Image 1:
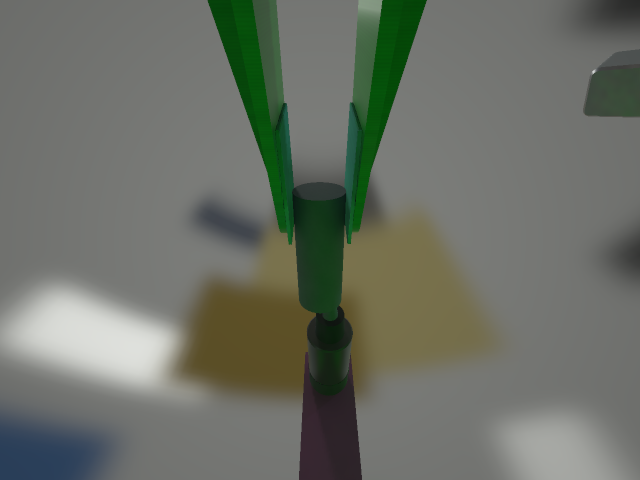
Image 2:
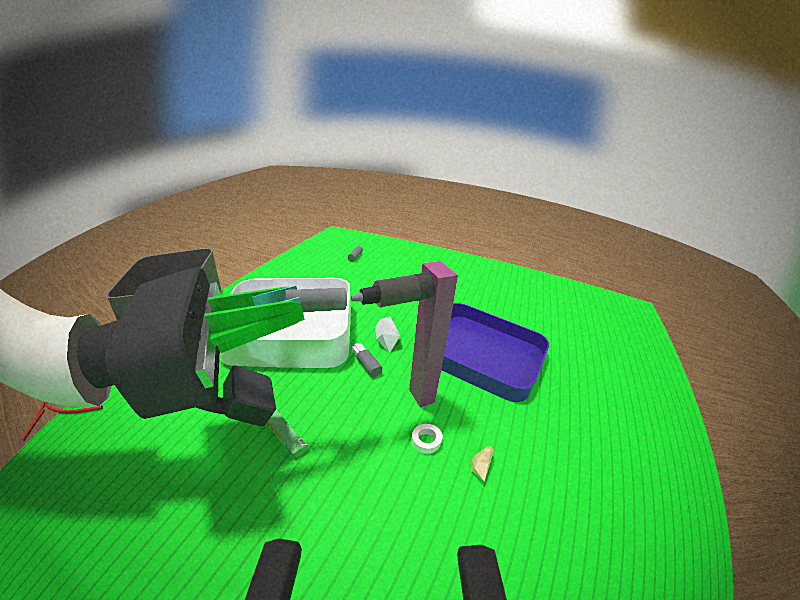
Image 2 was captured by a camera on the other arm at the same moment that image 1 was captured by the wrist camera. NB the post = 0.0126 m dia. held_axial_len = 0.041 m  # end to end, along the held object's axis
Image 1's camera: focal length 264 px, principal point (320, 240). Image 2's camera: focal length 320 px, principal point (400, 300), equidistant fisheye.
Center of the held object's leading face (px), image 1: (320, 298)
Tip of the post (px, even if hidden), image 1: (330, 302)
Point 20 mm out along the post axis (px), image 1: (331, 263)
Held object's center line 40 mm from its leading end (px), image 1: (319, 194)
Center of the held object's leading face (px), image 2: (344, 298)
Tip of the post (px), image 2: (351, 298)
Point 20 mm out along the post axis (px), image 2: (323, 303)
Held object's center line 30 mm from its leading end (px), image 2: (301, 300)
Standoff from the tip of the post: 4.2 mm
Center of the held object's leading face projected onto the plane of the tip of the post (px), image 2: (349, 297)
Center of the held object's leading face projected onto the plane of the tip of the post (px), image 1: (320, 305)
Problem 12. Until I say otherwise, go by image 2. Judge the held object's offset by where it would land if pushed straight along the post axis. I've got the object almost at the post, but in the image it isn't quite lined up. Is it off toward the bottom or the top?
top
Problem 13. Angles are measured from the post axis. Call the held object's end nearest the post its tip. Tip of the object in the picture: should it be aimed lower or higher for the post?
higher
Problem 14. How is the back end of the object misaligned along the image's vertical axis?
Tilted up
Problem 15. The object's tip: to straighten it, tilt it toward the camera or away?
Toward, by 4°.
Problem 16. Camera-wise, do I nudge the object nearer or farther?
nearer
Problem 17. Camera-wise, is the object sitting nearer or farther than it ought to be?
farther
